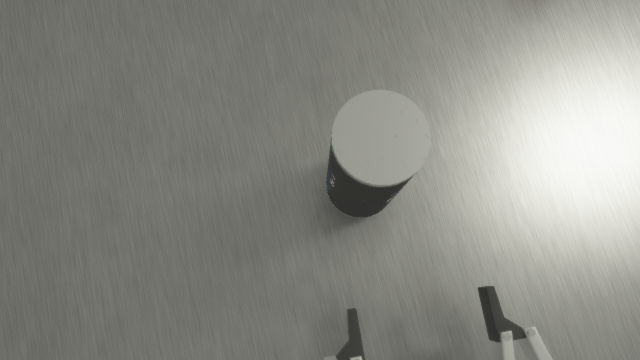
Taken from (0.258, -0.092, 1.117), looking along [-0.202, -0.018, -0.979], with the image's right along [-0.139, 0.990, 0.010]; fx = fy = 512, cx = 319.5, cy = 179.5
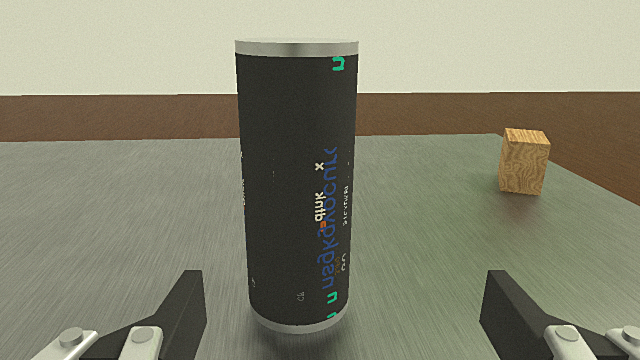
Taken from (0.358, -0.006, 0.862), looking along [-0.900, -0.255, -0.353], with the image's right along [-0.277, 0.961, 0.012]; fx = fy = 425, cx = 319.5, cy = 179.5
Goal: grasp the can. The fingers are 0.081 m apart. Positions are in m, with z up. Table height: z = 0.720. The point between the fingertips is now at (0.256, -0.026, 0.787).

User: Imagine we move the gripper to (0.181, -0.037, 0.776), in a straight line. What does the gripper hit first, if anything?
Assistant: The can

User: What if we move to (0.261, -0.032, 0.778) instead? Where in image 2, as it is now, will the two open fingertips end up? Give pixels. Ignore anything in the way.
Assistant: (180, 328) and (457, 327)
